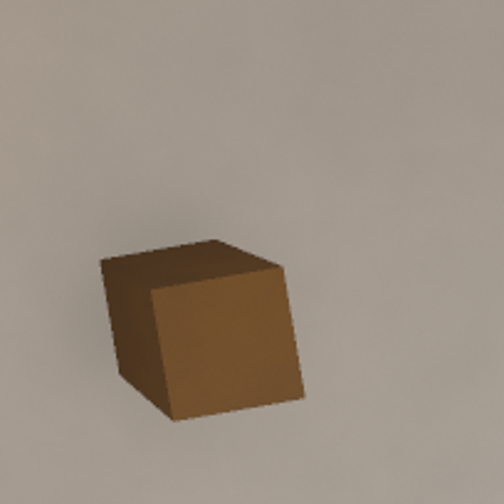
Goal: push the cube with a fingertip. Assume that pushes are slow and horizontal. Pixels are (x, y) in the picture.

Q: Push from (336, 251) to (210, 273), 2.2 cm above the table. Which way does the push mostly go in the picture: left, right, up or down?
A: left

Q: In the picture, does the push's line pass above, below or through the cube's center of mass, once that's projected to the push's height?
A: Above it

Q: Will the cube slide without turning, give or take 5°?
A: No
